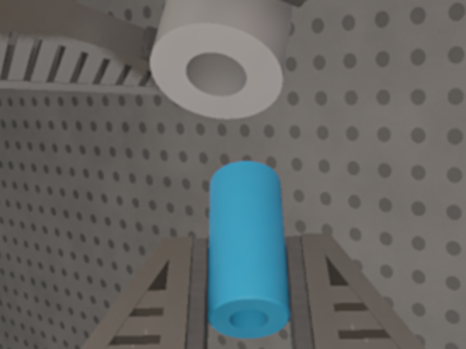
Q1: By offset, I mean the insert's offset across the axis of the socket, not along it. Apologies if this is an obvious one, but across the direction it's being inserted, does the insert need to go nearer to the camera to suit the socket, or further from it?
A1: further

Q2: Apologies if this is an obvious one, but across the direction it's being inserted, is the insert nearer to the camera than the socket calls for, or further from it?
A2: nearer

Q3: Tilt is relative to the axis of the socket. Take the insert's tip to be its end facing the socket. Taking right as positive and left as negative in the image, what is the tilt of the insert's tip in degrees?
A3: -7°

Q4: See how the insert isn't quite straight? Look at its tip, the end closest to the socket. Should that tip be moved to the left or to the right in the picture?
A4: Right

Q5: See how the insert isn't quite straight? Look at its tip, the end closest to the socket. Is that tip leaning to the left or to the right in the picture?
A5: Left

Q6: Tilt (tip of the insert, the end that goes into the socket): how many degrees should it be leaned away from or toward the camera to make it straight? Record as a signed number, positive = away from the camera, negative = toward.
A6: -10°

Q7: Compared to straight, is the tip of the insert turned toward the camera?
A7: No

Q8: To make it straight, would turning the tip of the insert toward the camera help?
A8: Yes

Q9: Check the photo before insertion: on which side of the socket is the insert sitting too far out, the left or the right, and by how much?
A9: The right, 8.7 mm
